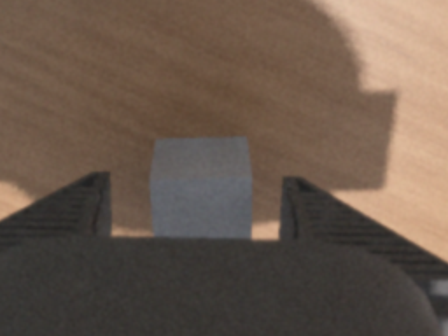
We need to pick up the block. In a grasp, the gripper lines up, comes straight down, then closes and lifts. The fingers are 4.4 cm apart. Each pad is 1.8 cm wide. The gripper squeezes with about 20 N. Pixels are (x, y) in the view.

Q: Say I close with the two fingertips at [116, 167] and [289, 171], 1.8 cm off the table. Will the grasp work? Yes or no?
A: Yes
